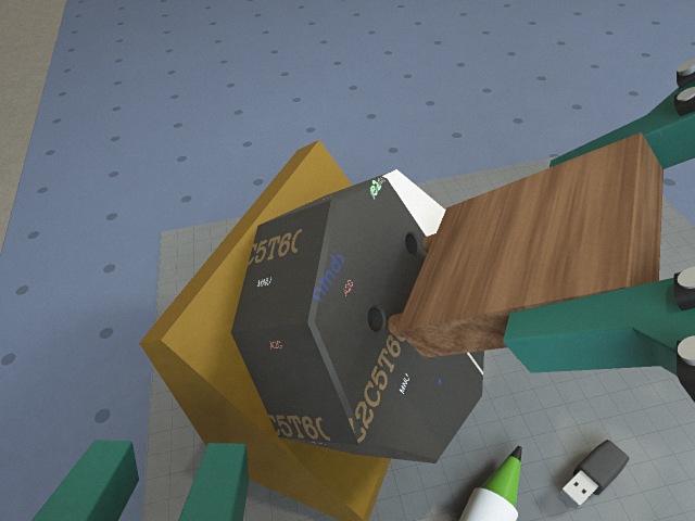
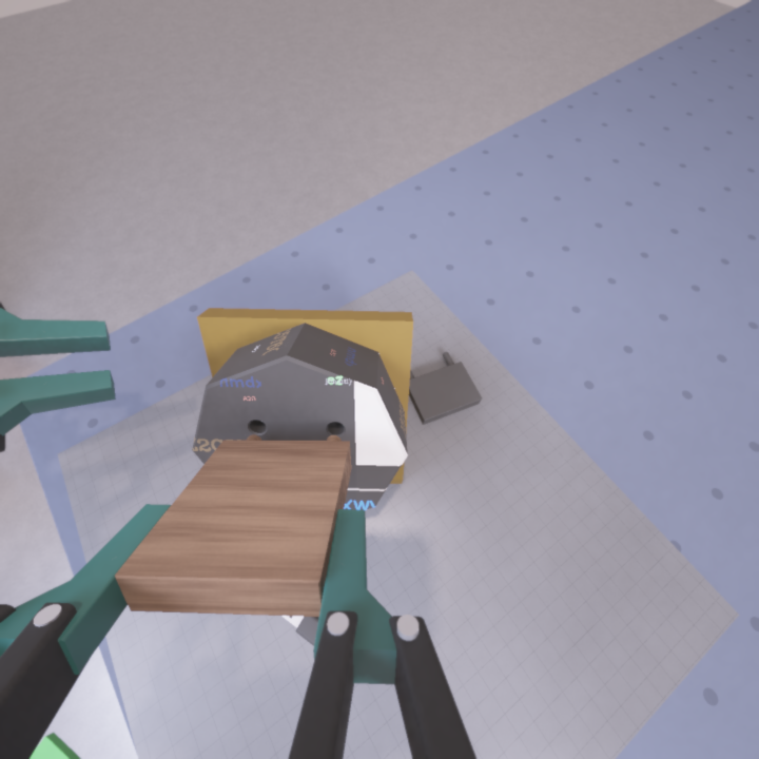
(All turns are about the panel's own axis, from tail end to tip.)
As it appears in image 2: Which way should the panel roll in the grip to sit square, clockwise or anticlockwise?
Clockwise
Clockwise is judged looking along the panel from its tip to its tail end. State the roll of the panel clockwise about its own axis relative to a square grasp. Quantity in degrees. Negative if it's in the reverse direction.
+2
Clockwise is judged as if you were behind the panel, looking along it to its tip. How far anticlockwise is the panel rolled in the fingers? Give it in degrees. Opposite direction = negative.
+2
